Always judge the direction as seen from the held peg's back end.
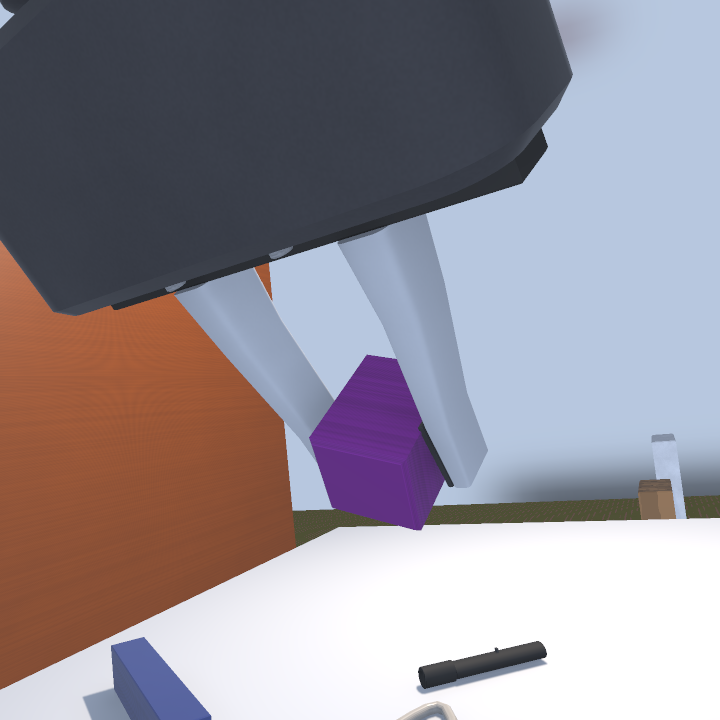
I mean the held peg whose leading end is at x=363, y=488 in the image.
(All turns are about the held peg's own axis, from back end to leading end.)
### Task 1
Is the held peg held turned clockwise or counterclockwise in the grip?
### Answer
counterclockwise
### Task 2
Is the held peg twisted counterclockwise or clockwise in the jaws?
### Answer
counterclockwise
